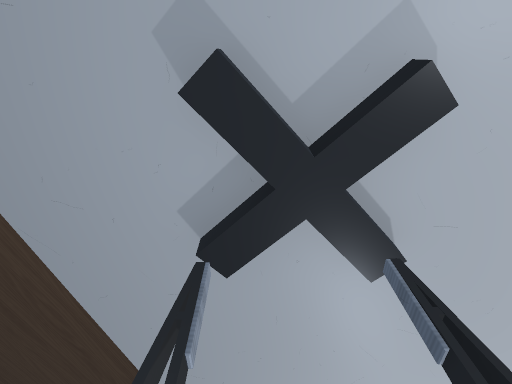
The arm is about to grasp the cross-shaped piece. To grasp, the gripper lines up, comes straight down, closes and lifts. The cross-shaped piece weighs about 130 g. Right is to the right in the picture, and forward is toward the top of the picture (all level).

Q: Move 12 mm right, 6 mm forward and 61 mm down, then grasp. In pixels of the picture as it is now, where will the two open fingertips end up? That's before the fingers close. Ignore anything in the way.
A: [243, 188] and [362, 185]

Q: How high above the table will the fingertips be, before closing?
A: 9 mm

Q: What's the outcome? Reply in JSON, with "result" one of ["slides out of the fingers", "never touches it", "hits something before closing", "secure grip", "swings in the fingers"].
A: {"result": "secure grip"}
